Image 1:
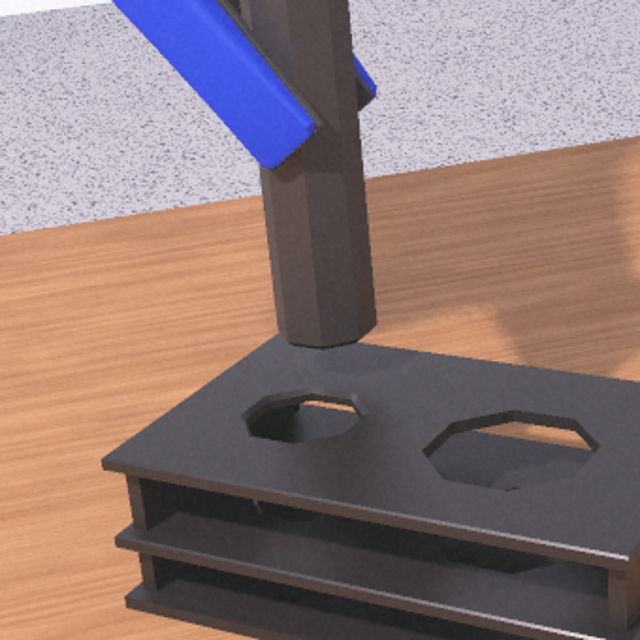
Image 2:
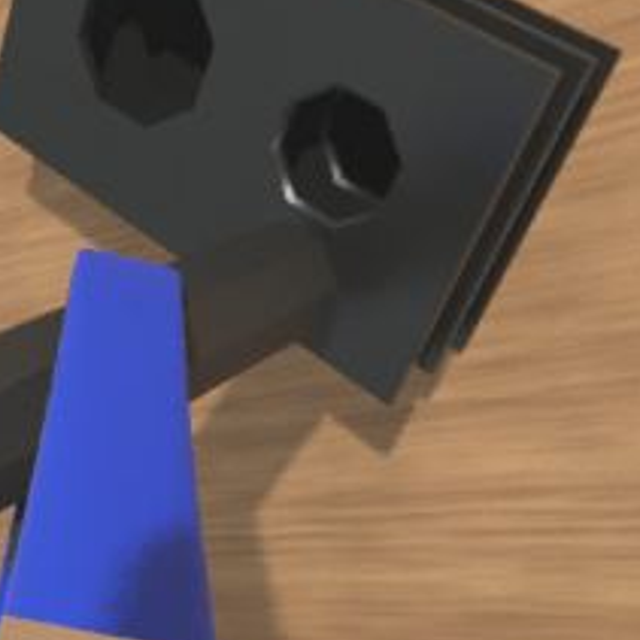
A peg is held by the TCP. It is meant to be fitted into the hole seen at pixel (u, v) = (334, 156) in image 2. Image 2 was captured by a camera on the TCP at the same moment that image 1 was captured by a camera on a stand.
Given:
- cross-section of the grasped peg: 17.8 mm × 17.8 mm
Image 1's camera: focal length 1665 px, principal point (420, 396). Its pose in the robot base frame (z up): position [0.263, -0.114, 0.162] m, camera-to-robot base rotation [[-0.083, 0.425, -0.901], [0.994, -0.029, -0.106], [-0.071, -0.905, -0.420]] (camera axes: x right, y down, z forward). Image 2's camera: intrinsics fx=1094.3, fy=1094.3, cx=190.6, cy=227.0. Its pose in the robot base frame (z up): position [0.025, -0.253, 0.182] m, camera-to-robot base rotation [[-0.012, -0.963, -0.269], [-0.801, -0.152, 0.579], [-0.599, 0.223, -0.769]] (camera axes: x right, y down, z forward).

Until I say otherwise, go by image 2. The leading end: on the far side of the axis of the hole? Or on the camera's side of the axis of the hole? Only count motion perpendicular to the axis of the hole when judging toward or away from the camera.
far side
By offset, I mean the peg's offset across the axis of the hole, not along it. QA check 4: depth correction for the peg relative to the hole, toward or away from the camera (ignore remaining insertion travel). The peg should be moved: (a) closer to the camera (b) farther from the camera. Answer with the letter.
a
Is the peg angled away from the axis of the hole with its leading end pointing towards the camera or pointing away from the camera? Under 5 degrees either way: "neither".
neither
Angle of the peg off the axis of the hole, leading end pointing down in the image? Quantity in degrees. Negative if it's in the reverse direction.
0
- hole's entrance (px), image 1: (303, 414)
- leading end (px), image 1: (328, 332)
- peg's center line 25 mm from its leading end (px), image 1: (315, 208)
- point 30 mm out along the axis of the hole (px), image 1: (286, 261)
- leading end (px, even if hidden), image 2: (288, 276)
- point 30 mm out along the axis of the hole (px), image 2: (225, 193)
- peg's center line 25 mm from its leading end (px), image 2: (195, 321)
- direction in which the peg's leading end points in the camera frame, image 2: [0.60, -0.22, 0.77]
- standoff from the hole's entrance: 8 mm
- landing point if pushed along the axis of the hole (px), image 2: (316, 263)
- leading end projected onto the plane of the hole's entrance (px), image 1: (332, 372)
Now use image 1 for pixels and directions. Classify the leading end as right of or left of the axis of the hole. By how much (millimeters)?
6 mm right
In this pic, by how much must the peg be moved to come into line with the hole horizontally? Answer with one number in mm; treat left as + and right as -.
+6 mm
